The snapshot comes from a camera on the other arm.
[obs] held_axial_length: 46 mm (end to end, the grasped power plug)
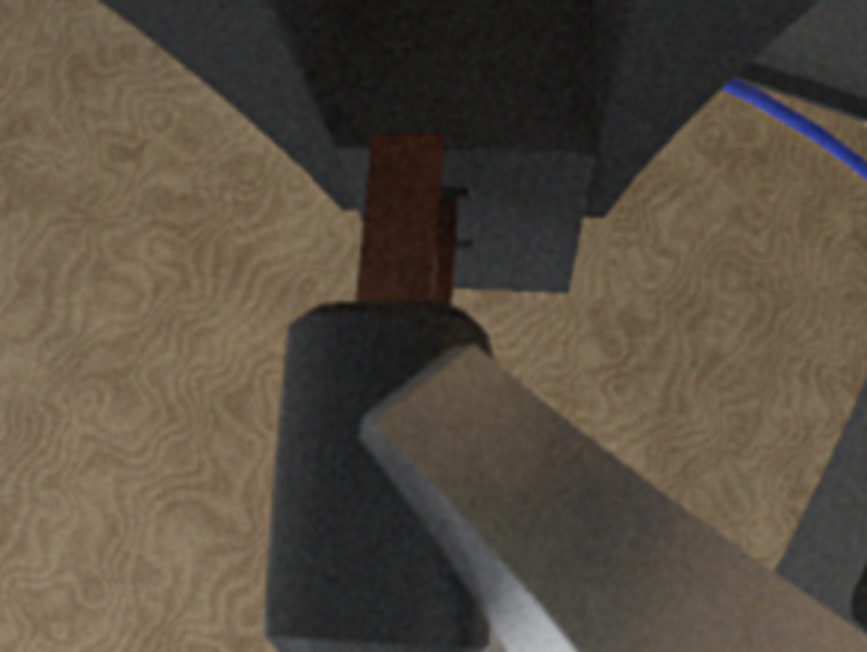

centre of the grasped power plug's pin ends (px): [418, 170]
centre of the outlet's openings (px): [439, 220]
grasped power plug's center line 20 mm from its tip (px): [403, 367]
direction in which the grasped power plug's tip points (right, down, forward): [0.05, -0.99, 0.10]
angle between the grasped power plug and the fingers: 44°
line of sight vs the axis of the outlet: 64°
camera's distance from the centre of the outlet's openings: 9.6 cm
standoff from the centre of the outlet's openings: 0.2 mm
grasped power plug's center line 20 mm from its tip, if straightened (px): [403, 367]
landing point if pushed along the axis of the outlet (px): [418, 168]
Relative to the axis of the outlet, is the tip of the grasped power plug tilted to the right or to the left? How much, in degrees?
0°
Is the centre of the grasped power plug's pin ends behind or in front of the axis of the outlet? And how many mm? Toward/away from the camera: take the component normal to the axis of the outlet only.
11.1 mm in front
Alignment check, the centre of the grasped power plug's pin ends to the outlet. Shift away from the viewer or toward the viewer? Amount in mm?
11.1 mm away
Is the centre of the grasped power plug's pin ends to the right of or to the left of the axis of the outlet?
left
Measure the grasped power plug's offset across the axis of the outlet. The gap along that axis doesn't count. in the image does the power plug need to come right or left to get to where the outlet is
right
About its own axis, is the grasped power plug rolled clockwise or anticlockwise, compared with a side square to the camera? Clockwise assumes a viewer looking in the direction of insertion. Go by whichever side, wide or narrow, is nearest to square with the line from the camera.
anticlockwise
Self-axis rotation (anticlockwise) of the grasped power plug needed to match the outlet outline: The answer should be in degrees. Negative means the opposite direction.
-3
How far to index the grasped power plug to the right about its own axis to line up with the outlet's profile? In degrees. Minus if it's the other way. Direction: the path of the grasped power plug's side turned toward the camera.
3
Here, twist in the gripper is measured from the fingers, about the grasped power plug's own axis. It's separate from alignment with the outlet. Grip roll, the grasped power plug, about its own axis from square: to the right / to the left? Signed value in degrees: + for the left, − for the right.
24
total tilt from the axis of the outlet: 0°
